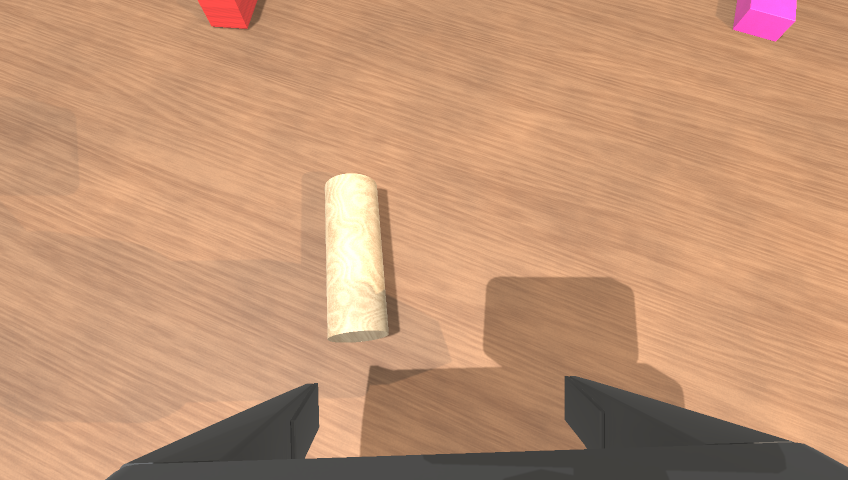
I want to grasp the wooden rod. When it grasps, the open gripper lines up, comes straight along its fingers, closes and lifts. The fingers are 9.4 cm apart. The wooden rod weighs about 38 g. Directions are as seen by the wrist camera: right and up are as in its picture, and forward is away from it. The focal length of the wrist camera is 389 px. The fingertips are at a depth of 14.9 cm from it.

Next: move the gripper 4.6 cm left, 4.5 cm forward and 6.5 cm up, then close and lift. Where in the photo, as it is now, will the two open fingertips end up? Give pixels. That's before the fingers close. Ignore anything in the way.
(251, 236) and (441, 232)

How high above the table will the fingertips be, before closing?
3.9 cm

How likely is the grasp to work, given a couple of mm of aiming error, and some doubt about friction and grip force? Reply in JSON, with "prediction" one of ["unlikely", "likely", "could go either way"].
{"prediction": "unlikely"}

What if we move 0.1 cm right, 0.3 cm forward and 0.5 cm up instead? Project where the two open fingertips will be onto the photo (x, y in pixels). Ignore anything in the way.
(323, 389) and (563, 382)

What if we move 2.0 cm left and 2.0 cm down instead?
(266, 457) and (512, 449)

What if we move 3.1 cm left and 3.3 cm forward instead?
(272, 374) and (473, 369)

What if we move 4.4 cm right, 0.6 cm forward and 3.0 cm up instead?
(435, 323) and (669, 317)

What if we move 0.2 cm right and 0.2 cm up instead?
(323, 399) and (568, 392)

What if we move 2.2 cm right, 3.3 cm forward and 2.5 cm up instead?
(385, 320) and (585, 315)
